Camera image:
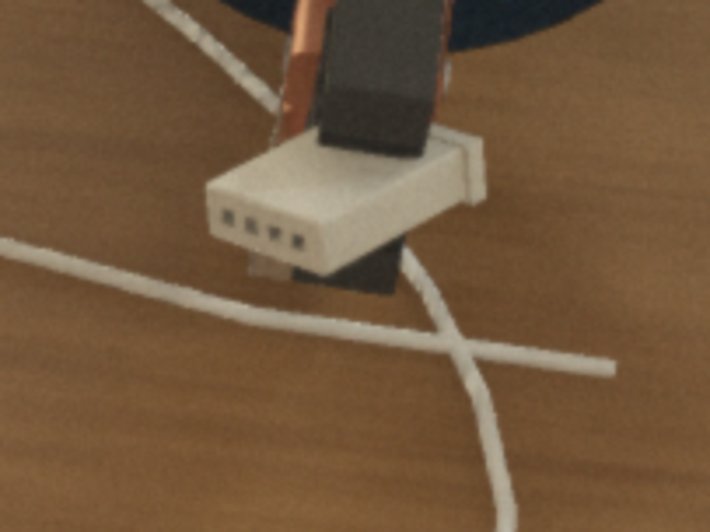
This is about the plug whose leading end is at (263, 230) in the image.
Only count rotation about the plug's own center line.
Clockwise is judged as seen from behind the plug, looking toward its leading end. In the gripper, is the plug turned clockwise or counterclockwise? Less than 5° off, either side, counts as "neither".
clockwise
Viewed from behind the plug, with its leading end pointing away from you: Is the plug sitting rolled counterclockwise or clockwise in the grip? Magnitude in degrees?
clockwise, 18°
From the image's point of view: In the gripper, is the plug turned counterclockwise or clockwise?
counterclockwise
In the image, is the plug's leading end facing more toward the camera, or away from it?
toward
